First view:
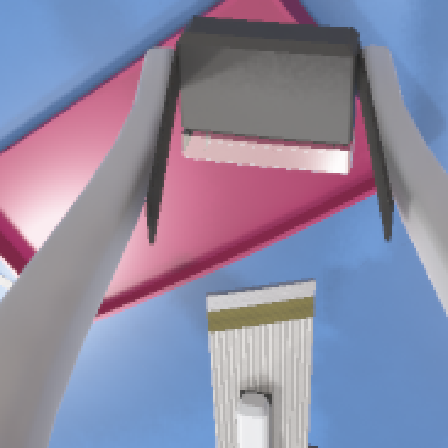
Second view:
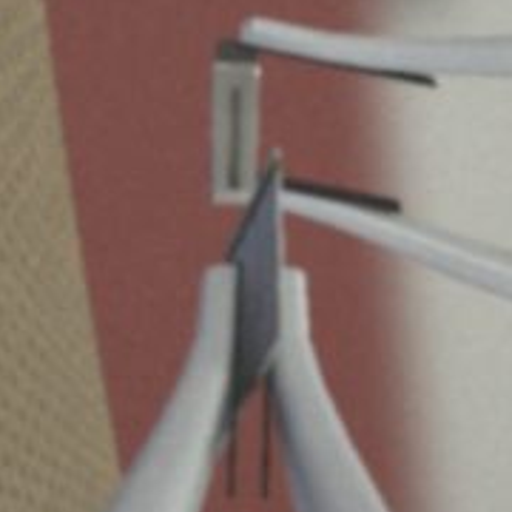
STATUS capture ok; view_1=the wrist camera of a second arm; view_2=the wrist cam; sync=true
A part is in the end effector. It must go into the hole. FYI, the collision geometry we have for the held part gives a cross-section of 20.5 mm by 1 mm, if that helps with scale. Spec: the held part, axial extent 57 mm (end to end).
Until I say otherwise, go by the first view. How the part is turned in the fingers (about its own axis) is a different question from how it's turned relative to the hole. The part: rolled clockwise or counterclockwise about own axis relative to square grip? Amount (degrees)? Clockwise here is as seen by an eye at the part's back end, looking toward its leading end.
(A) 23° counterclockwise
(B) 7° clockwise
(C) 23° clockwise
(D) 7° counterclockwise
C
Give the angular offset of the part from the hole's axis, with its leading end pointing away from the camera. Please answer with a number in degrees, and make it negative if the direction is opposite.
0
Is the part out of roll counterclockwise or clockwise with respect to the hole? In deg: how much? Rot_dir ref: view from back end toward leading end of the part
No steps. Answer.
Clockwise, 23°
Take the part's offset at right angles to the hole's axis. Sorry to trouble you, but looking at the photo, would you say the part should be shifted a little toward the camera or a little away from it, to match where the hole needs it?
away
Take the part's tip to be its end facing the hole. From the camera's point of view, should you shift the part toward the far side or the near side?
The far side
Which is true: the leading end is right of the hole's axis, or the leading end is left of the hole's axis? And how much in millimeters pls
Left, 1.6 mm
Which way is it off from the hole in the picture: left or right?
Left
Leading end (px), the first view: (261, 287)
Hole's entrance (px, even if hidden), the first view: (269, 153)
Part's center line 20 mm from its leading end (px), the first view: (262, 356)
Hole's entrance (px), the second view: (233, 140)
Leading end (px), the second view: (252, 199)
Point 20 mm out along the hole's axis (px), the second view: (230, 182)
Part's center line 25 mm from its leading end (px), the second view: (250, 271)
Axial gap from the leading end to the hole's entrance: 28.7 mm
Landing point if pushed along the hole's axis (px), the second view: (254, 136)
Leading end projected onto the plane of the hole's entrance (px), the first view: (259, 165)
